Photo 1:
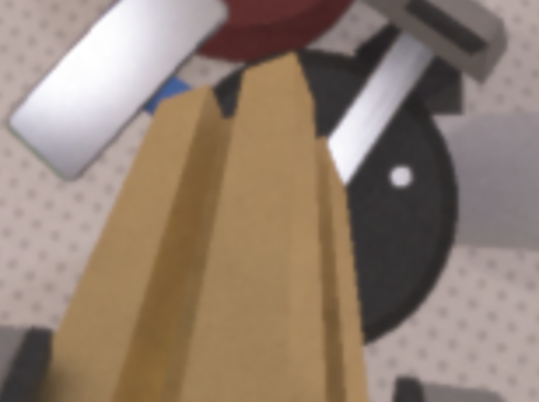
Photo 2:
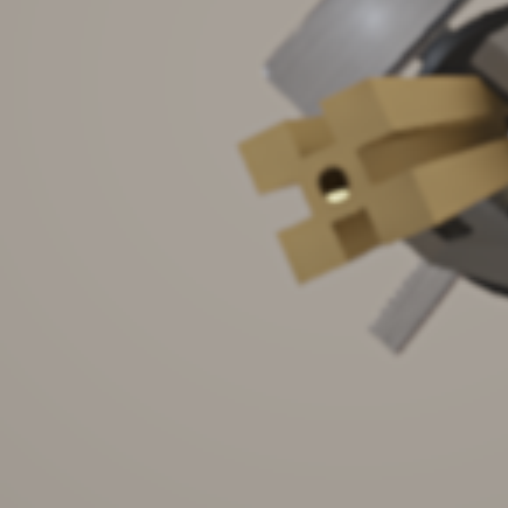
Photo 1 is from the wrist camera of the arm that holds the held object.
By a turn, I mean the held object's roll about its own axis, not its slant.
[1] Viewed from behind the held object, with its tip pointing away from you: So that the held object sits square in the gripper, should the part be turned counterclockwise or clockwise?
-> Clockwise

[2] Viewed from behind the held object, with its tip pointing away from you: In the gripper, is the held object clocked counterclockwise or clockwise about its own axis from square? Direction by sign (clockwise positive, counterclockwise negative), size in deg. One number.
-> -27

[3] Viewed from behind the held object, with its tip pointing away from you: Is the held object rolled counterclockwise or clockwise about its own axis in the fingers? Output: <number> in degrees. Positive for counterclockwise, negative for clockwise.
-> 27

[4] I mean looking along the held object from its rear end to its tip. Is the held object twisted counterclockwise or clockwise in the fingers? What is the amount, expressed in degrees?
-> Counterclockwise, 27°
